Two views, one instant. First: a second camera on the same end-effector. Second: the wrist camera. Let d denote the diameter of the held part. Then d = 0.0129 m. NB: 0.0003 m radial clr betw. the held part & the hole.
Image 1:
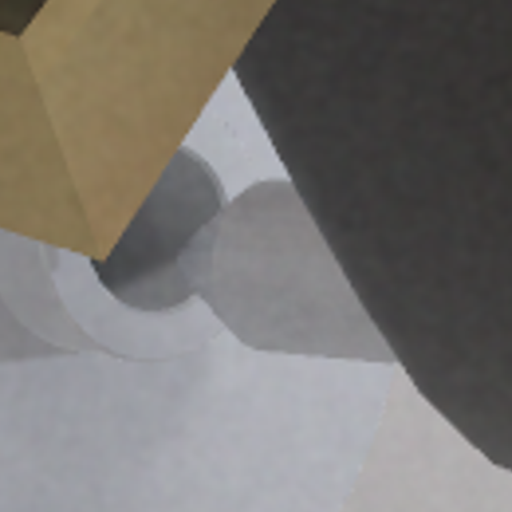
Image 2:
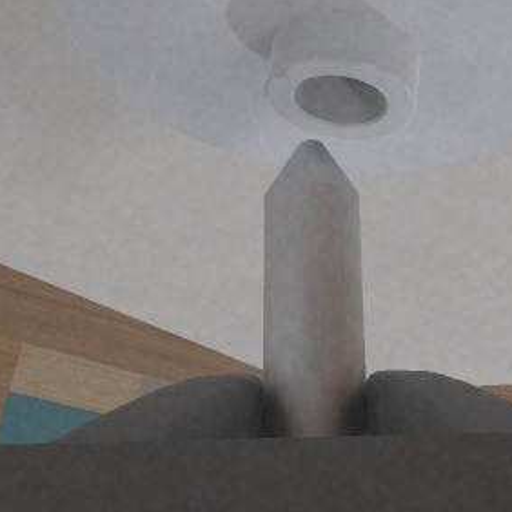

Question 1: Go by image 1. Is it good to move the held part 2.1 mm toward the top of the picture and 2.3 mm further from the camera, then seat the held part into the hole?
No. Tilt the held part's tail end 3 degrees toward the bottom of the picture and 11 degrees nearer to the camera, pivoting on its leading end. Then make that move, and guide it straight in.
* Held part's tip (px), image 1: (191, 260)
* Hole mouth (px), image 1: (160, 229)
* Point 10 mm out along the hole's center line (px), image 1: (238, 238)
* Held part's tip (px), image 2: (311, 143)
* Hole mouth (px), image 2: (339, 102)
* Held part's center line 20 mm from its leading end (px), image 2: (313, 285)
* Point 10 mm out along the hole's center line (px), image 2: (330, 163)
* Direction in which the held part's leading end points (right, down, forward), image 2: [-0.02, -0.93, 0.37]
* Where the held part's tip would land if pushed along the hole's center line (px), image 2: (318, 98)
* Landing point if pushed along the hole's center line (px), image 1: (133, 252)

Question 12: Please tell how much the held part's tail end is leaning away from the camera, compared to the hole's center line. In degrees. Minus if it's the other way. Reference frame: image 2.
+6

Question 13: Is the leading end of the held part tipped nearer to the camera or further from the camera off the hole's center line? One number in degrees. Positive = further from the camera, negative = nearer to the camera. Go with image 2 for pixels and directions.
-6
